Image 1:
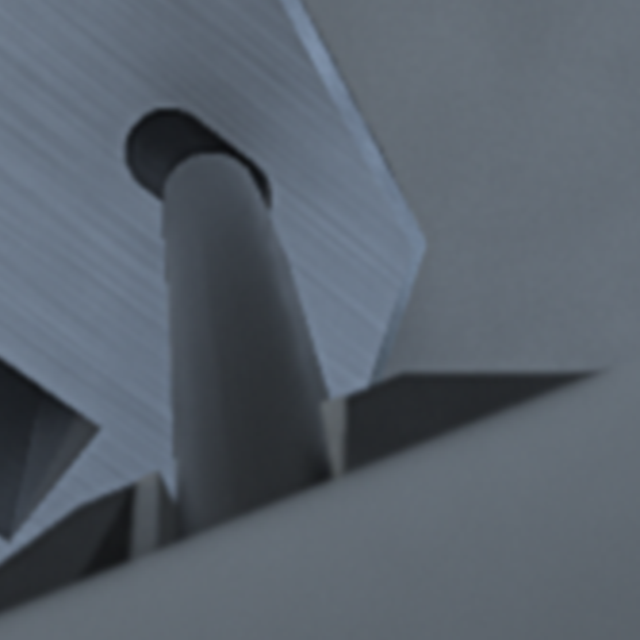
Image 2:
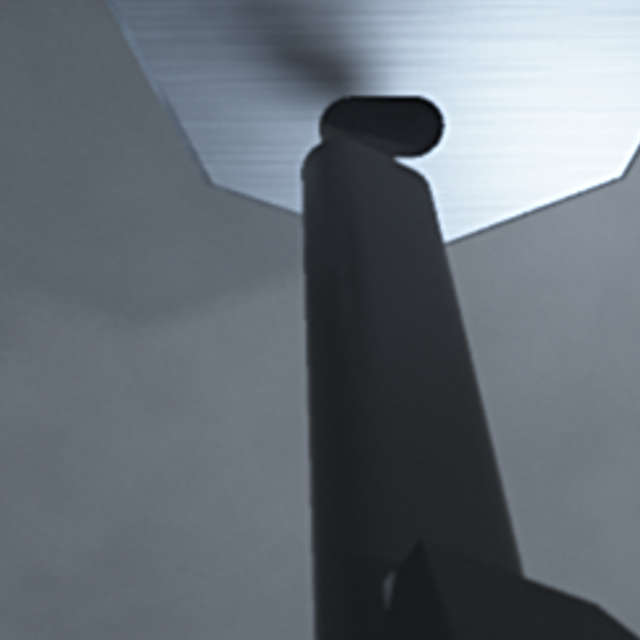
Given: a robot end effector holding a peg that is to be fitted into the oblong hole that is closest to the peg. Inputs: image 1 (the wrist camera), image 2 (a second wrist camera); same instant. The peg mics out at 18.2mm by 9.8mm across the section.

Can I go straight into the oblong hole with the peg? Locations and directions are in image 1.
Not yet. Twist the peg 28° anticlockwise, as seen from its rear end. Move the peg 2.7 mm to the left and 1.9 mm toward the top of the picture. Then guide it straight in.
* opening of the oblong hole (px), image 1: [198, 175]
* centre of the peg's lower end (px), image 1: [227, 238]
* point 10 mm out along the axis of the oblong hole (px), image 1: [199, 198]
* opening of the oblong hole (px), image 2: [382, 127]
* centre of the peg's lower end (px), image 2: [367, 185]
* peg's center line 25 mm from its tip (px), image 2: [381, 290]
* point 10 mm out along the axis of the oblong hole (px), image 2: [387, 156]
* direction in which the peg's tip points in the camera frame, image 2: [-0.08, -0.51, 0.85]
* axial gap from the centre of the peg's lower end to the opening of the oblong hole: 18.6 mm
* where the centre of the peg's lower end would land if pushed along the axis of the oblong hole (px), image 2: [359, 129]
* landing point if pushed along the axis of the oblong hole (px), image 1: [223, 191]
